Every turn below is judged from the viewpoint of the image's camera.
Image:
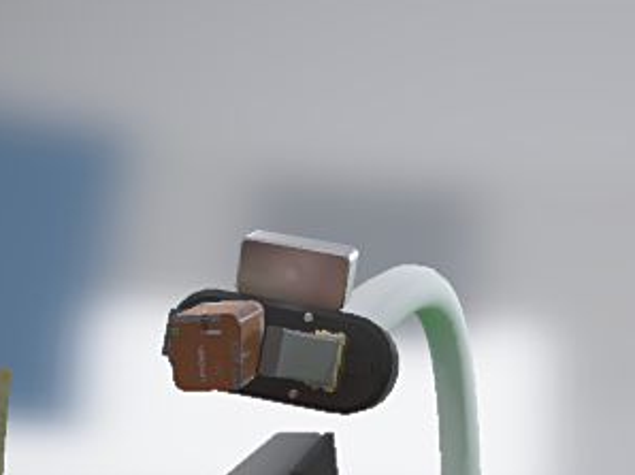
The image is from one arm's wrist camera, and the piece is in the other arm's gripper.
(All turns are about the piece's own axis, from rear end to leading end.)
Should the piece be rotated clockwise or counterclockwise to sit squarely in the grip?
Clockwise
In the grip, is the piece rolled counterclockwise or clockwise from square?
Counterclockwise
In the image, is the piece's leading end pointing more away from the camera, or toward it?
Toward
